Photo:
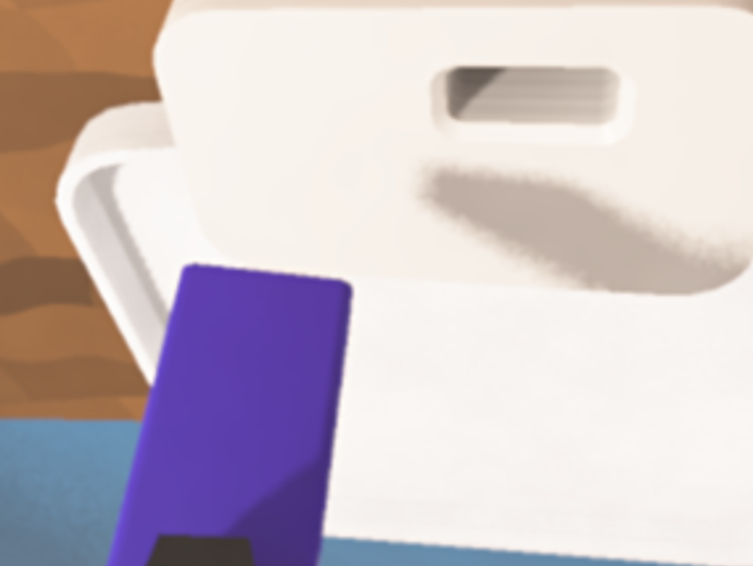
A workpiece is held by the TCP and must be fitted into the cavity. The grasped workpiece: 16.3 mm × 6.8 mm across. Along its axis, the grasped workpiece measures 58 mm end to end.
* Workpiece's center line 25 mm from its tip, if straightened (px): [206, 518]
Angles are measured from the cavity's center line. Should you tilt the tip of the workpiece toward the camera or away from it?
toward
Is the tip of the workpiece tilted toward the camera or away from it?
away
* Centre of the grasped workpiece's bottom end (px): [267, 287]
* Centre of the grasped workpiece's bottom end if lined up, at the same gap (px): [505, 318]
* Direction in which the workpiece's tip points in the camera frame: [0.20, -0.75, 0.63]
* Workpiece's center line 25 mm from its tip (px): [224, 518]
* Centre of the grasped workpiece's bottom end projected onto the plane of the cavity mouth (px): [320, 87]
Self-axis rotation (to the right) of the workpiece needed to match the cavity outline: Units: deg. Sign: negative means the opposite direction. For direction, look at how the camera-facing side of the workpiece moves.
-8
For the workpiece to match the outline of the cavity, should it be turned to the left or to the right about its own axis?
Left
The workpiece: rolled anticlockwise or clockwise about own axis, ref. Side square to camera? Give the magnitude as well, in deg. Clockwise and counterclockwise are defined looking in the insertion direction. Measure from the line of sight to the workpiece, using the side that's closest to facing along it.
Anticlockwise, 7°
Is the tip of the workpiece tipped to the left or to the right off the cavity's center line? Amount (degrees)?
Left, 3°
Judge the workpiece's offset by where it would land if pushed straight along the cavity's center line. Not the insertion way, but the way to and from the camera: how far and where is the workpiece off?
2.1 mm too far from the camera
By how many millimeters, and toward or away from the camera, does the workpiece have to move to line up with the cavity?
2.1 mm toward the camera.
